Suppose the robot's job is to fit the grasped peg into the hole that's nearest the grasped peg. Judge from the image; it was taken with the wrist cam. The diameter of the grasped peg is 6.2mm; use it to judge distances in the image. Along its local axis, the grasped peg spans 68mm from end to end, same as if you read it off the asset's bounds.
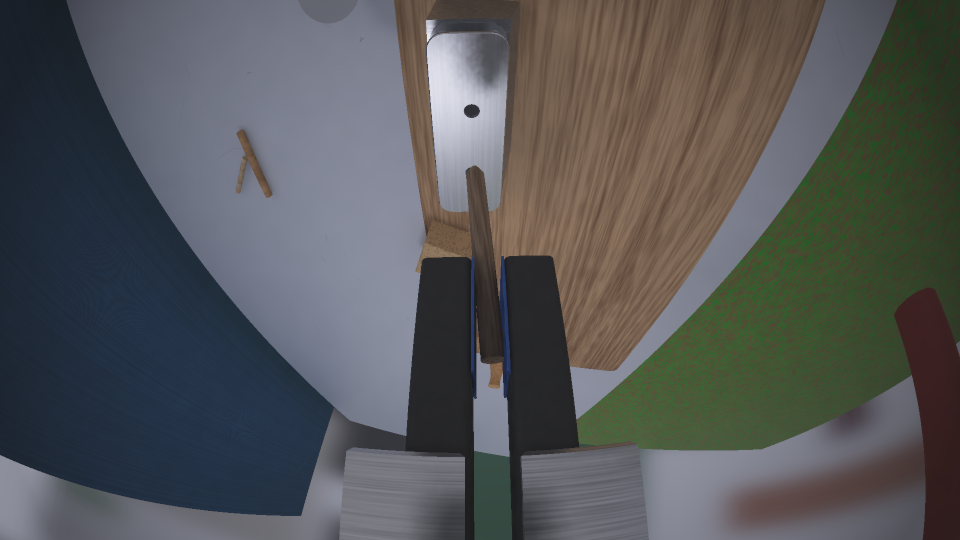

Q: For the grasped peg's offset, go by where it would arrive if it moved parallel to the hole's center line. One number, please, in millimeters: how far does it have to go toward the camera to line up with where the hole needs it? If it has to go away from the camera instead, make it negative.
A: +2.8 mm

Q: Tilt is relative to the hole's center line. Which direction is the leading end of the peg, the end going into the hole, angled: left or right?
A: left

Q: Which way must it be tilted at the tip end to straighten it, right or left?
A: right

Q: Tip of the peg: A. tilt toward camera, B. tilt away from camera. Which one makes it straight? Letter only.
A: B

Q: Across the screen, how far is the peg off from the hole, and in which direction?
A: 1.2 mm to the right

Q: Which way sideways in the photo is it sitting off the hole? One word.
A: right

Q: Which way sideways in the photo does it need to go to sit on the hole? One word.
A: left
